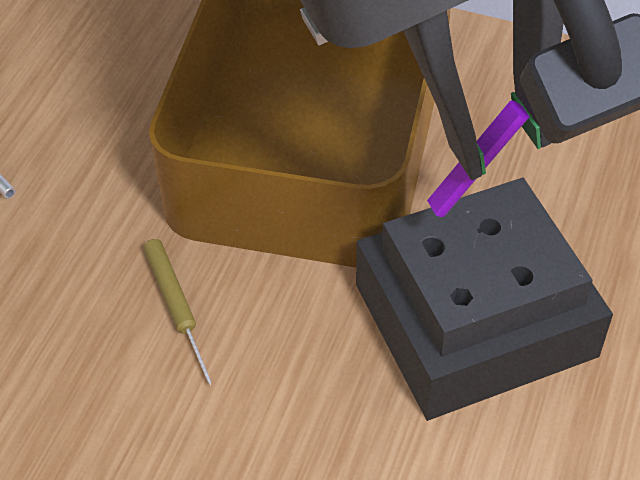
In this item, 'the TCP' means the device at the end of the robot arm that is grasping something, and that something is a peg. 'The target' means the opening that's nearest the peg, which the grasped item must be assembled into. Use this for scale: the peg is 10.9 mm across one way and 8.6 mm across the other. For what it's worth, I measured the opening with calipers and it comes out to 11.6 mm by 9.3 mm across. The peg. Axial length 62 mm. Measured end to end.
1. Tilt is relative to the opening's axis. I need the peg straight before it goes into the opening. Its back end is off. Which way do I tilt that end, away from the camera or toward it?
Toward the camera.
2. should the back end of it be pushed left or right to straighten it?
left
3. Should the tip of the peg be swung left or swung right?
It should be swung right.
